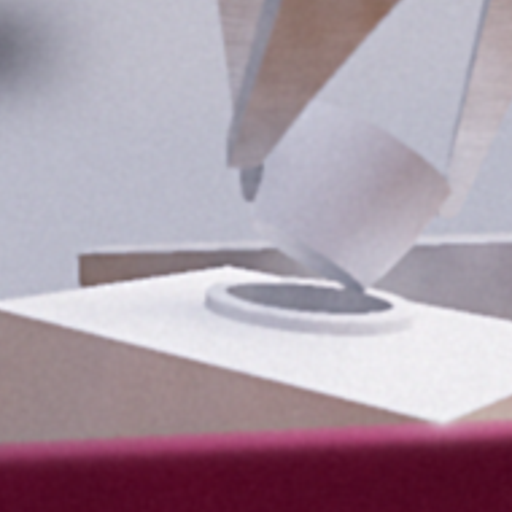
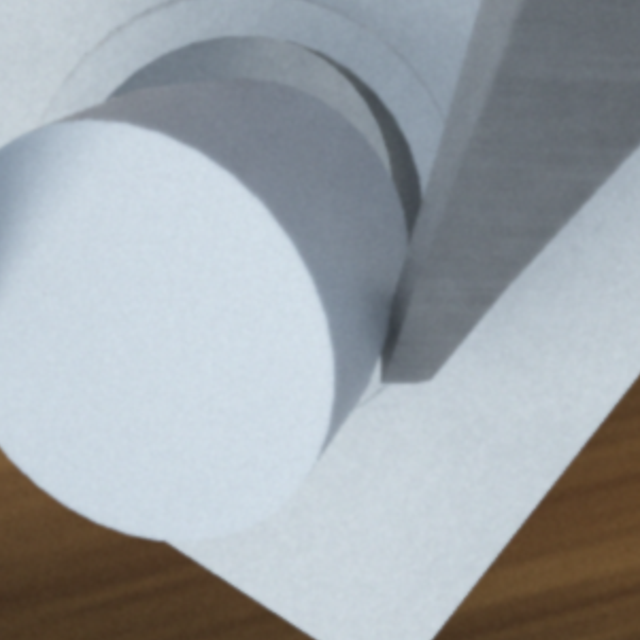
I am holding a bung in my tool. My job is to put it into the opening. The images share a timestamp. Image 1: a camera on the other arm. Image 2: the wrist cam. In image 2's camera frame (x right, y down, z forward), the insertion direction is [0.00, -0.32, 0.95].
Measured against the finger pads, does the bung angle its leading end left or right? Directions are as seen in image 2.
Right

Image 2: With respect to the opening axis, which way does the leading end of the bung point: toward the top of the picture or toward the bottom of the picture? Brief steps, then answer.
Leading end at (262, 233)
20 mm back along its center line: (147, 326)
If it were straight, that would be at (275, 267)
The difference has a component of 65.1 px toward the bottom of the picture
At about 13.78 px/mm, that's 65.1 / 13.78 = 4.7 mm
Its tail end leans asin(4.7 / 20) = 14° that way, so its leading end points toward the top of the picture
Answer: Up

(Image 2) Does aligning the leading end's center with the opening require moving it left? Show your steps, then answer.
Leading end at (262, 233), opening at (241, 225)
Gap along the axis ≈ 7.8 mm
Pushed straight in, it lands at (258, 222)
Its miss has a component of 16.4 px right
Scale that way ≈ 11.56 px/mm
Offset = 16.4 / 11.56 = 1.4 mm
Answer: Yes

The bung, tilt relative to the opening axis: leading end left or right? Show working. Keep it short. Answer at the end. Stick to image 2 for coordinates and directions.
Leading end at (262, 233)
20 mm back along its center line: (147, 326)
If it were straight, that would be at (275, 267)
The difference has a component of 126.9 px left
At about 13.78 px/mm, that's 126.9 / 13.78 = 9.2 mm
Its tail end leans asin(9.2 / 20) = 27° that way, so its leading end points right
Answer: Right

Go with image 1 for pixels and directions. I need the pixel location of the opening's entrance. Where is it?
(309, 297)

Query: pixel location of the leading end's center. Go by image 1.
(305, 255)

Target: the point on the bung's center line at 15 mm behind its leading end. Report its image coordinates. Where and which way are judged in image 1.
(349, 188)

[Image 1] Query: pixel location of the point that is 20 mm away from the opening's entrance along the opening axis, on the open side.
(320, 190)

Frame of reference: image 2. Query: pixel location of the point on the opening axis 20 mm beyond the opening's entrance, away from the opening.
(251, 256)

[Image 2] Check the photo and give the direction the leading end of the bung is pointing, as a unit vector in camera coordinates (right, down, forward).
[0.46, -0.50, 0.73]

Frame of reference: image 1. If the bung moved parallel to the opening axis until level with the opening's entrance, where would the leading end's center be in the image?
(301, 296)

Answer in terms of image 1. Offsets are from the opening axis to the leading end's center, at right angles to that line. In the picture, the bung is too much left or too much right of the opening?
Too much left

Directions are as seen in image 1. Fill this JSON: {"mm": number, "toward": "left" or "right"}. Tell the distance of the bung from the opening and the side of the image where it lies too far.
{"mm": 1.4, "toward": "left"}
